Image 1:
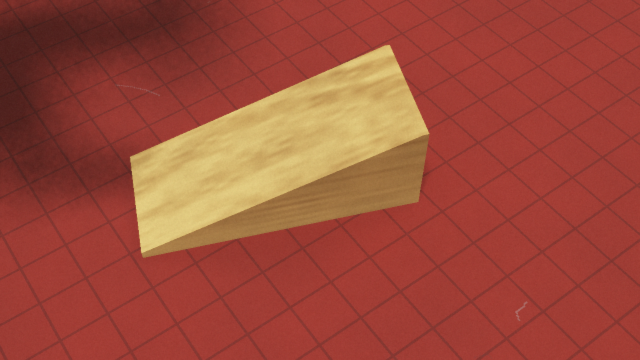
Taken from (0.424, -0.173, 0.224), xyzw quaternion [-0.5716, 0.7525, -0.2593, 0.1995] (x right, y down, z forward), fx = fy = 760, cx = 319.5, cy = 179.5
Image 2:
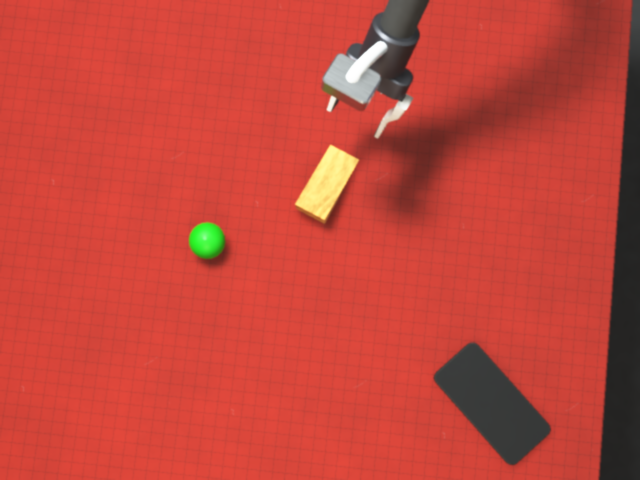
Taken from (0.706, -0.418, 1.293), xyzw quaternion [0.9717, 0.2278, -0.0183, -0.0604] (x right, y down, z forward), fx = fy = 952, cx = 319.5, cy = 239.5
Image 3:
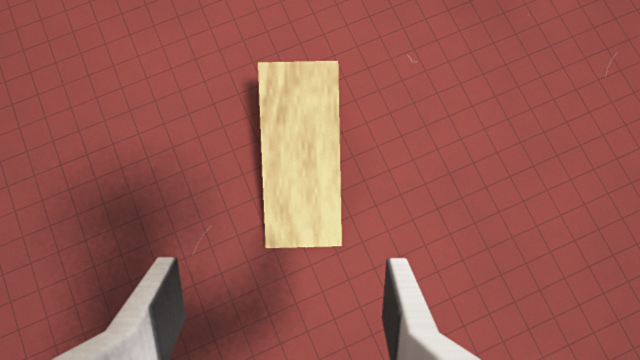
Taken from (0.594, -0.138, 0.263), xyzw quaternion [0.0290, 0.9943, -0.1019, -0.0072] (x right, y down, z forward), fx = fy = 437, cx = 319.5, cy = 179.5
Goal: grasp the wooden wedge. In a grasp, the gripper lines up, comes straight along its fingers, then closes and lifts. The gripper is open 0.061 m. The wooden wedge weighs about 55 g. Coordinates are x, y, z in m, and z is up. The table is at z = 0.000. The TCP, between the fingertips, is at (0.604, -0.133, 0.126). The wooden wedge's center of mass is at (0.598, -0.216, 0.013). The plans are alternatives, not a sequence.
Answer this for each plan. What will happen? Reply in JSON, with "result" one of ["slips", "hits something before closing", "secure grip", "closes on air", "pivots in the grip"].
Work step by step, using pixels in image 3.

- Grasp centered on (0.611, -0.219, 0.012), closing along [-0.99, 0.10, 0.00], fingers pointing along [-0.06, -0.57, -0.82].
Open fingertips: (228, 132) and (330, 136)
Their height above the table: 0.012 m
Way in: a finger hits the wooden wedge at (329, 163).
Answer: {"result": "hits something before closing"}

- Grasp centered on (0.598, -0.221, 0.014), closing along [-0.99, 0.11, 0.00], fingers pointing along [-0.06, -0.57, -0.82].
Open fingertips: (249, 125) and (351, 131)
Their height above the table: 0.014 m
Way in: clear.
The fingers overlap it by 0.017 m from their tips.
Width at the pads: 0.046 m
Once gripped, the pads press on it head-on.
Weight: about 55 g
Center of mass: (300, 136)
The pads can hold that.
Answer: {"result": "secure grip"}

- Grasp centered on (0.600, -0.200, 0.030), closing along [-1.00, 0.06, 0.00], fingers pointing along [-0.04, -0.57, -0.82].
Open fingertips: (242, 155) and (354, 156)
Their height above the table: 0.030 m
Way in: clear.
Between the pads: nothing. They close 0.007 m short of it.
Answer: {"result": "closes on air"}

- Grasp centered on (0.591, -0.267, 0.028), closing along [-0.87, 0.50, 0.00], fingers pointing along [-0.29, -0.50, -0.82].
Open fingertips: (261, 23) and (354, 66)
Their height above the table: 0.028 m
Way in: clear.
The fingers overlap it by 0.019 m from their tips.
They meet a corner or a slope.
That's too steep for friction to hold.
Answer: {"result": "slips"}

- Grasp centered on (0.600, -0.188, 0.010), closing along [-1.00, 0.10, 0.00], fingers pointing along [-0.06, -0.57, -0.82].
Open fingertips: (249, 181) and (353, 186)
Their height above the table: 0.010 m
Way in: clear.
The fingers overlap it by 0.009 m from their tips.
Width at the pads: 0.045 m
Once gripped, the pads press on it head-on.
Weight: about 55 g
Center of mass: (300, 136)
The pads can hold that.
Answer: {"result": "secure grip"}
